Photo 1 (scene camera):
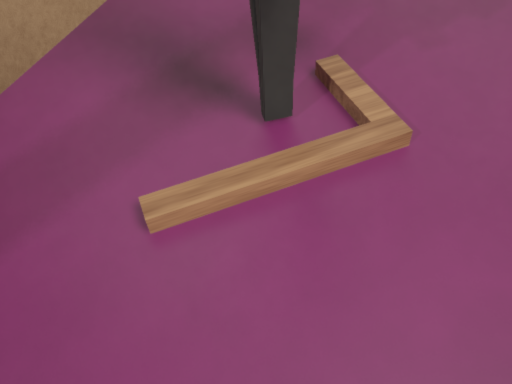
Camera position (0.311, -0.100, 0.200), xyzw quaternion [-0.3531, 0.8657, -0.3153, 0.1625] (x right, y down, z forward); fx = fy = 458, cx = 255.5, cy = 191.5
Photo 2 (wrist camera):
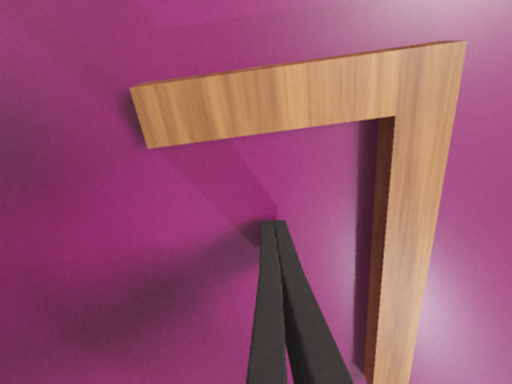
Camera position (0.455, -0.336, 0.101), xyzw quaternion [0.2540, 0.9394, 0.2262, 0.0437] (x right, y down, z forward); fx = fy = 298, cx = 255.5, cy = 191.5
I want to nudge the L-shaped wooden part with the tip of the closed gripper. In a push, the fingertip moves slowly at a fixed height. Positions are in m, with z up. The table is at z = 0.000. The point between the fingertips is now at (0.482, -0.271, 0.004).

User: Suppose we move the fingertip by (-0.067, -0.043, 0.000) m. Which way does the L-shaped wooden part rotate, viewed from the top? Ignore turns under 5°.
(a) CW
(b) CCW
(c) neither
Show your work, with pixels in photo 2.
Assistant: The push goes from (272, 240) to (402, 41).
In photo 2, it goes mostly up.
The center of mass is at (364, 223).
The push's line passes left of the center of mass.
Pushing up, left of the center of mass, turns it clockwise.
Answer: a
